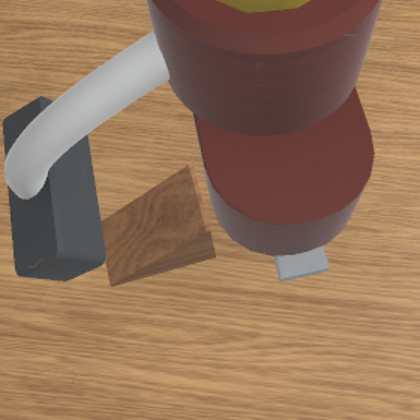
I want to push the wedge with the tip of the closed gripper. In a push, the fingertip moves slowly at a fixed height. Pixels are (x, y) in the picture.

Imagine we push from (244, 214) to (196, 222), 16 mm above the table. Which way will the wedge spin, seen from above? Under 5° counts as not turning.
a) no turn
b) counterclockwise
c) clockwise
a
